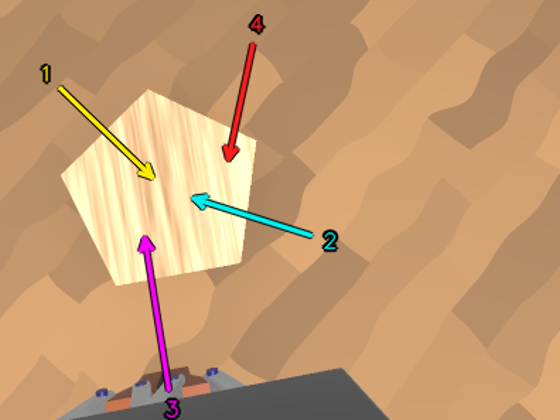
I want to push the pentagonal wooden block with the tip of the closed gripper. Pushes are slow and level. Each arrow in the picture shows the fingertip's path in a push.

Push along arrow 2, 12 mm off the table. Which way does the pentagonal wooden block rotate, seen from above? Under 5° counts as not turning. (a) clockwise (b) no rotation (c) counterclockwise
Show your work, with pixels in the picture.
The push goes from (310, 235) to (194, 198).
In the picture, it goes mostly left.
The center of mass is at (167, 191).
The push's line passes through the center of mass.
Pushing left, through the center of mass, slides it with almost no turn.
Answer: b
